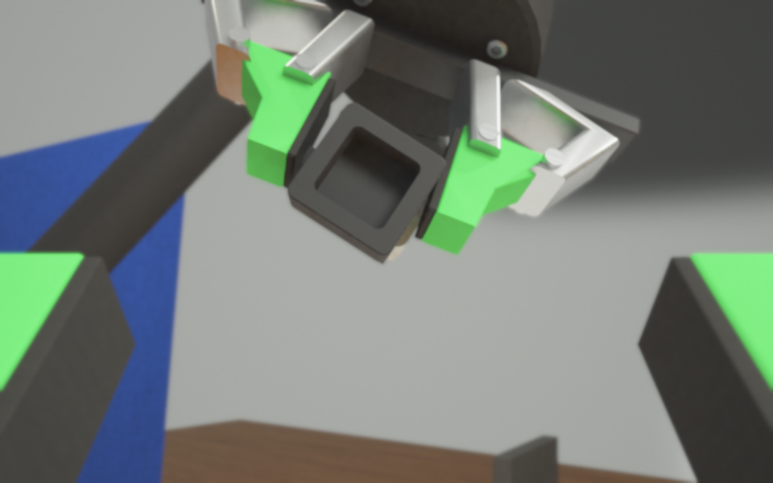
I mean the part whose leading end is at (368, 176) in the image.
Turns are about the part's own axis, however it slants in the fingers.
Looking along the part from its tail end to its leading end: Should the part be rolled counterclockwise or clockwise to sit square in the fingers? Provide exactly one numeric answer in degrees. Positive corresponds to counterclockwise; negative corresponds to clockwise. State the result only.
-12

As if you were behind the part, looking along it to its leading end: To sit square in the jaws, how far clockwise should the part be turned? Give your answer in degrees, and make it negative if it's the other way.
+12

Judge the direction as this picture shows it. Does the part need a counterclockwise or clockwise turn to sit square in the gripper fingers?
Counterclockwise

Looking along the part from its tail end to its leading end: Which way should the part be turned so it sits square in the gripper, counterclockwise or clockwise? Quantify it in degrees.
Clockwise, 12 degrees
